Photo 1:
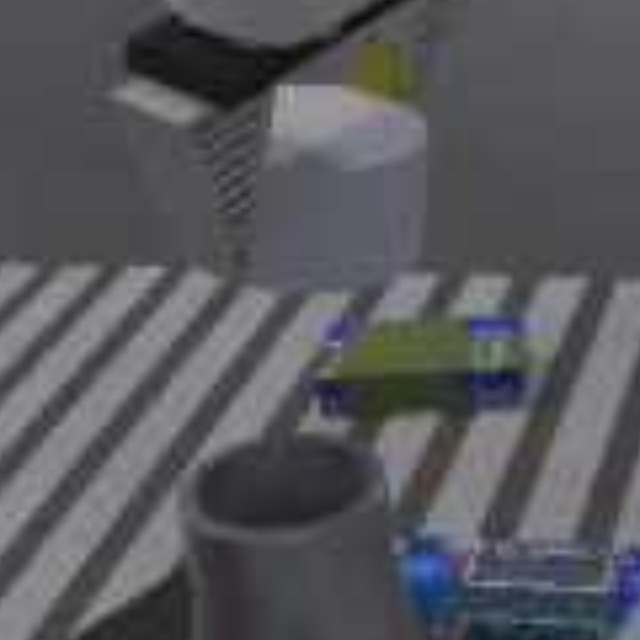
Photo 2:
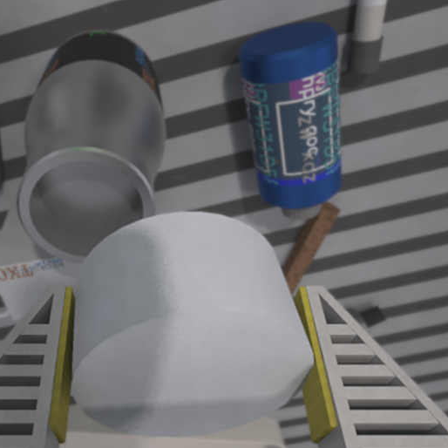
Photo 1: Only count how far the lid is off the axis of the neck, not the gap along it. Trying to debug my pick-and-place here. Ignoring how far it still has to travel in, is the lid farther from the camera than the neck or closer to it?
Farther
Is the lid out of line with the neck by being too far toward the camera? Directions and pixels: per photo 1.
No
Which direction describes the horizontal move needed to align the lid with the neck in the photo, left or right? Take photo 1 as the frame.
Left
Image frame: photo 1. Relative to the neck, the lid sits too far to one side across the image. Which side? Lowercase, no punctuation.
right
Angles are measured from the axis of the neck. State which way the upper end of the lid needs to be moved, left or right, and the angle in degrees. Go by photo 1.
Left, 8 degrees
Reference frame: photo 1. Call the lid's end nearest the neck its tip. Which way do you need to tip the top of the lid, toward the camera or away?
away
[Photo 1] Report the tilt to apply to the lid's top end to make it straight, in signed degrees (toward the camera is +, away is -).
-3°
